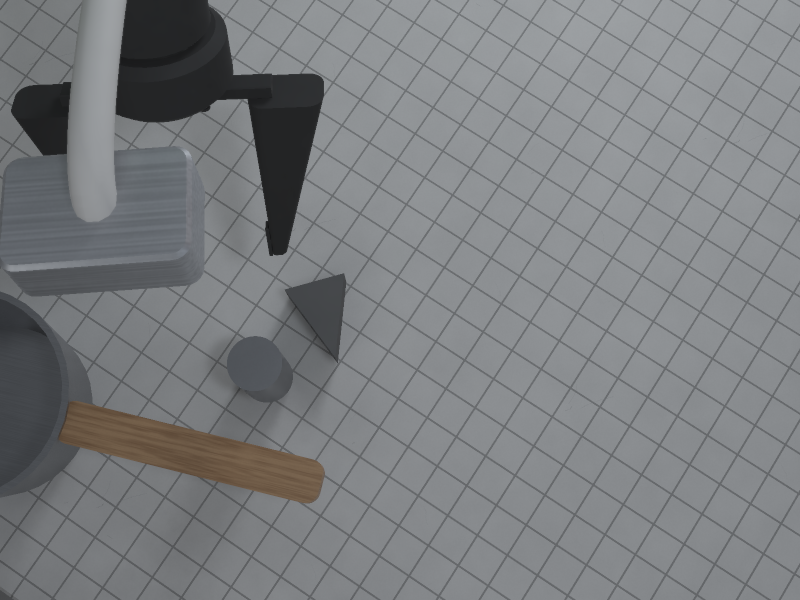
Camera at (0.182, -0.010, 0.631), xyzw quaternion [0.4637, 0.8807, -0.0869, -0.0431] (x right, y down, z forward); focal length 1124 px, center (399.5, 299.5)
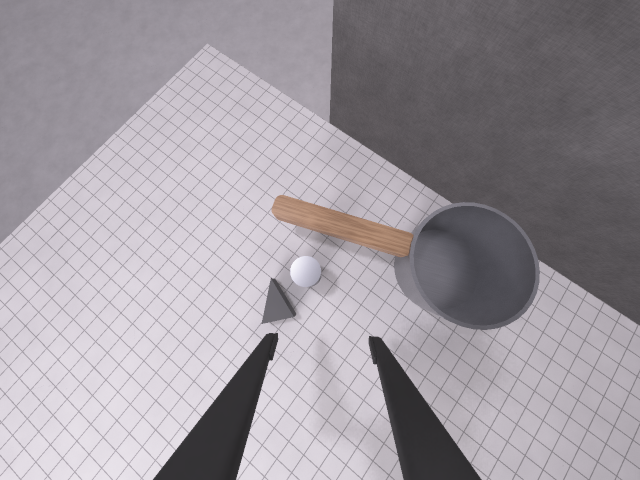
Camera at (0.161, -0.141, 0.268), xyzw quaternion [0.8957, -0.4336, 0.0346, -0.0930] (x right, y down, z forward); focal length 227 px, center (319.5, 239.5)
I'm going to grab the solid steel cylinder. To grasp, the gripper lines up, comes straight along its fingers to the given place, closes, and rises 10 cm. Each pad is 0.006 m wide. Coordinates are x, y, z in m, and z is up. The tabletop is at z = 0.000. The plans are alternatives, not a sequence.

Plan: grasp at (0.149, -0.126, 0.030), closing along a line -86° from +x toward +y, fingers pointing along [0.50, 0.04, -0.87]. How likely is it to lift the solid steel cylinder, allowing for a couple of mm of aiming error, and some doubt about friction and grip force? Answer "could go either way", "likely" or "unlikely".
unlikely

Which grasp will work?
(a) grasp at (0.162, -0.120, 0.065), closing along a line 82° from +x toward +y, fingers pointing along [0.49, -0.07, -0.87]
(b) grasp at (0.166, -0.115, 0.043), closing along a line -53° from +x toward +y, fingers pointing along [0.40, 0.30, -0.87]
(b)

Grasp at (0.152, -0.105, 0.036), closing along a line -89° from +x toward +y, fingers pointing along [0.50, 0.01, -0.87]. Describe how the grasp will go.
It slips out as the fingers close.

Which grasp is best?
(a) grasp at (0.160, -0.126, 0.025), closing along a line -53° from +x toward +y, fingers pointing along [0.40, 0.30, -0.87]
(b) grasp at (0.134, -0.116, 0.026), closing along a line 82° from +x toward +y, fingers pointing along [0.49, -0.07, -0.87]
(a)

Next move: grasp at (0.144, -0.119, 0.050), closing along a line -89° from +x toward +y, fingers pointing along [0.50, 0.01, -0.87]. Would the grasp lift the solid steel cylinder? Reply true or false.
false

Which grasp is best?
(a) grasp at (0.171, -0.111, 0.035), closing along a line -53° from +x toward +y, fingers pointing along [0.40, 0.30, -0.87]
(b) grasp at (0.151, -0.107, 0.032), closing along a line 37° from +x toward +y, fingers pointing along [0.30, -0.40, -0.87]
(a)

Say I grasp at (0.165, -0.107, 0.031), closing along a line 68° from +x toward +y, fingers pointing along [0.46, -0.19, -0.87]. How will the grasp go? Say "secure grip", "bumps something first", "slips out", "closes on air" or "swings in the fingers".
secure grip

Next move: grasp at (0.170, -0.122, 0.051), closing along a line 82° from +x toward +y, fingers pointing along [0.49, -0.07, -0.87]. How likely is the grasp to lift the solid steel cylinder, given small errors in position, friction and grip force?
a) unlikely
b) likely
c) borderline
c
